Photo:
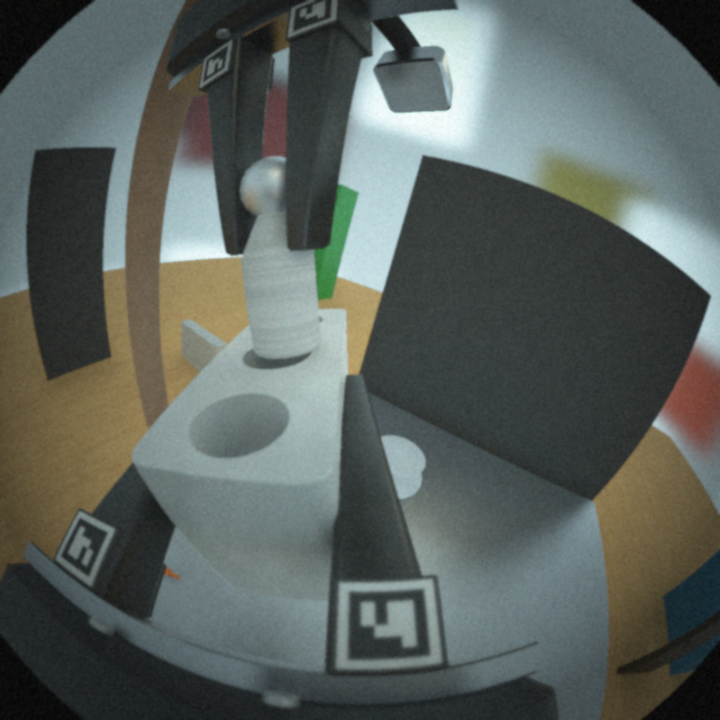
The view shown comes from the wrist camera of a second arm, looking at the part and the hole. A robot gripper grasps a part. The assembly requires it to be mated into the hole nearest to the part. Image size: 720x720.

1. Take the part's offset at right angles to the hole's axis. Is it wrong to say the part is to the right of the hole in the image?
No

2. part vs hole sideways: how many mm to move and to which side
3.9 mm, left

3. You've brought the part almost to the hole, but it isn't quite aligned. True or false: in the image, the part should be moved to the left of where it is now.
True

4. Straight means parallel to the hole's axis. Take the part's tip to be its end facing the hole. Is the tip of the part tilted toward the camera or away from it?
toward

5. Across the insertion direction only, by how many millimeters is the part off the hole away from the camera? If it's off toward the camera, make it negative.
+3.1 mm

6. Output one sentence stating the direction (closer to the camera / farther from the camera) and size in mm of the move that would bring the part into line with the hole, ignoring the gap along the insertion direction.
Move it 3.1 mm closer to the camera.

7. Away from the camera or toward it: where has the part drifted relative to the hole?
Away from it
